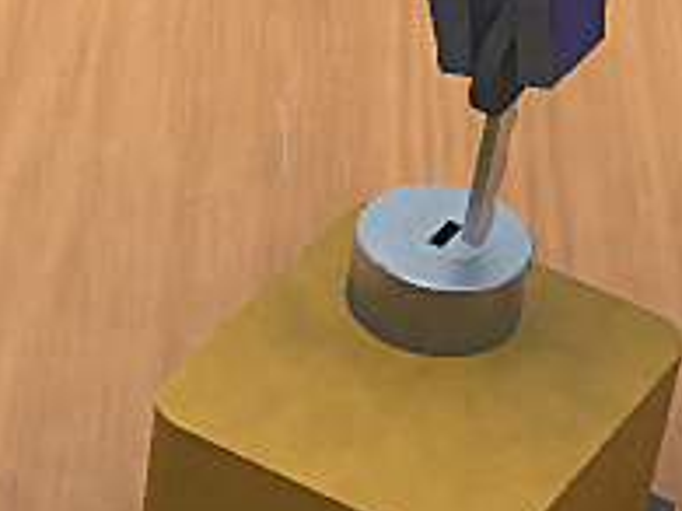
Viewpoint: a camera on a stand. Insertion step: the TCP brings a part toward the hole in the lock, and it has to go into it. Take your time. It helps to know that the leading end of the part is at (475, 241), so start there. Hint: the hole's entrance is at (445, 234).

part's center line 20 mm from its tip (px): (494, 155)
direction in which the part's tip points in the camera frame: [-0.03, 0.61, 0.80]
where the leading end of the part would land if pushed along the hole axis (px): (474, 249)
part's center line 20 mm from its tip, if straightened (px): (495, 132)
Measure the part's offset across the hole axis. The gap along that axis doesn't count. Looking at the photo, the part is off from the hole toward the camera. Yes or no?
Yes
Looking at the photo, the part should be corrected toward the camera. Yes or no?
No
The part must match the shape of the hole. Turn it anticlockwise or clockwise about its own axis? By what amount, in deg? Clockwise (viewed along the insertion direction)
Unclear from this view: probably between 17.0° clockwise and 14.0° anticlockwise. I'd look again from closer, or from another side.
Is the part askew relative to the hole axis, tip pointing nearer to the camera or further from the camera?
further
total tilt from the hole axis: 14.4°
